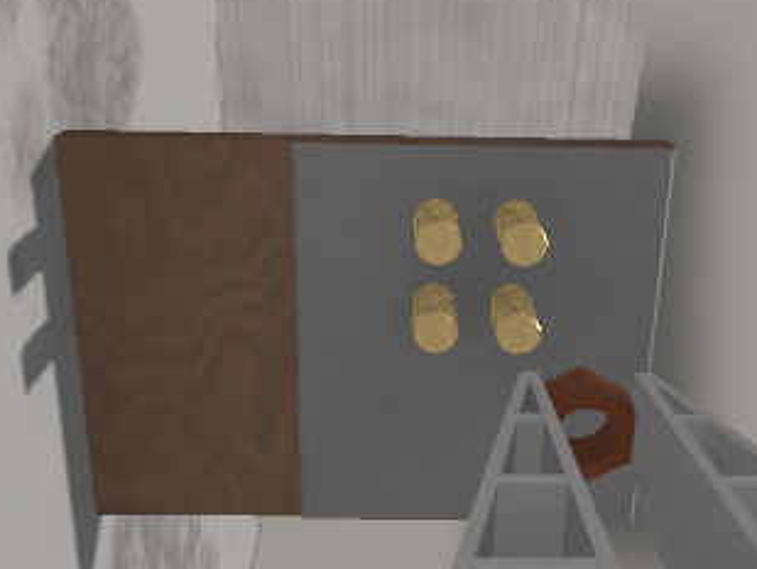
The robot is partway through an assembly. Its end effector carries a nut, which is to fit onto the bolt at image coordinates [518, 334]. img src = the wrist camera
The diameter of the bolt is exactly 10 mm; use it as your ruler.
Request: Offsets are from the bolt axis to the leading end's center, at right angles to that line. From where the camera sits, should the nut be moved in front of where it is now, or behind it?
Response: behind

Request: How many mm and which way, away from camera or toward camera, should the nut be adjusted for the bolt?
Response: 1.9 mm away from the camera.

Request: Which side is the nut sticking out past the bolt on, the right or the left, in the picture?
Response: right
